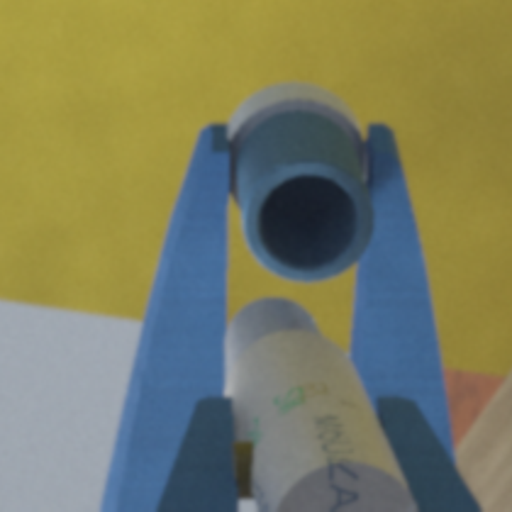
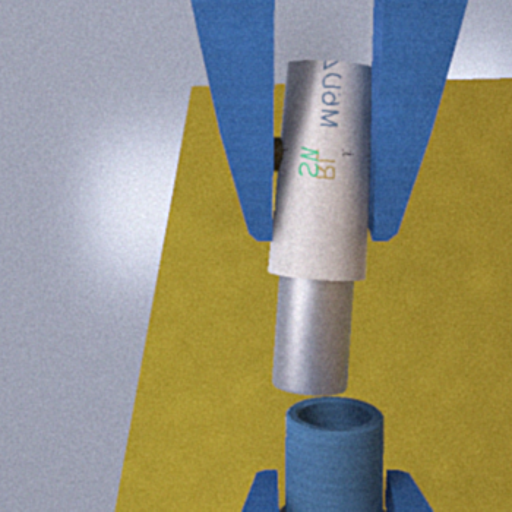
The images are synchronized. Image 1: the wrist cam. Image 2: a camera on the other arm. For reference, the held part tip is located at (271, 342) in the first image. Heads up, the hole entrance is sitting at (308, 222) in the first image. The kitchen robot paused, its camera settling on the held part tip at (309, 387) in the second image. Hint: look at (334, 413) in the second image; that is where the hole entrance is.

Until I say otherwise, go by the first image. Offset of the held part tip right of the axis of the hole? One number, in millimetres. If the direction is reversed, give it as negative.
-6
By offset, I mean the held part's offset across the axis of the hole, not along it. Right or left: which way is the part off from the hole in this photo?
It's off to the left.
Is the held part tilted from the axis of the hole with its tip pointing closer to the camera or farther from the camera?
farther
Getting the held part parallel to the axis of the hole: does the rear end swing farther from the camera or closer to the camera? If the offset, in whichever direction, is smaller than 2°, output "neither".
farther
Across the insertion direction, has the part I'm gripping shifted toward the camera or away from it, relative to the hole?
It has shifted away from the camera.
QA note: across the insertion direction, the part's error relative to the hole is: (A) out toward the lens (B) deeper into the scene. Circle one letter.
B
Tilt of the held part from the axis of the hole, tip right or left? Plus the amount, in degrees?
left, 5°
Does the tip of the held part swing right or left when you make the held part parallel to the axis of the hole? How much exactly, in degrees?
right, 5°
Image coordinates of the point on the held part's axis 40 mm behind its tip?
(332, 501)
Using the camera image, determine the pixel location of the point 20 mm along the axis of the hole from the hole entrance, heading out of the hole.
(325, 299)
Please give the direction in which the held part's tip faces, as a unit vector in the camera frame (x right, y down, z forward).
[-0.06, -0.06, 1.00]
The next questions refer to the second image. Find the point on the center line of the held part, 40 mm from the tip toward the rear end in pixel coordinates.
(327, 110)
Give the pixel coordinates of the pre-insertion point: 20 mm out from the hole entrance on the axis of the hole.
(335, 287)
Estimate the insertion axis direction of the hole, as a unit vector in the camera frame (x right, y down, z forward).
[0.00, 1.00, 0.09]
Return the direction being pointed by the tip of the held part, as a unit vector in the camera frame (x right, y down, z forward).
[-0.07, 1.00, -0.04]
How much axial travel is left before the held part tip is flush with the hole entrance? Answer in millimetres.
8 mm
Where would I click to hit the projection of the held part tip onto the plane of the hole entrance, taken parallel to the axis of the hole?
(309, 441)
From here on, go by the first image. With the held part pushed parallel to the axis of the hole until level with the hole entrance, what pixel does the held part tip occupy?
(267, 309)
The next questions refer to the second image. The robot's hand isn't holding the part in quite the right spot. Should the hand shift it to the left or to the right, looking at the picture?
It should shift it to the right.
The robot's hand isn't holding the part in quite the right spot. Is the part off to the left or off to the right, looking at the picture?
It's off to the left.
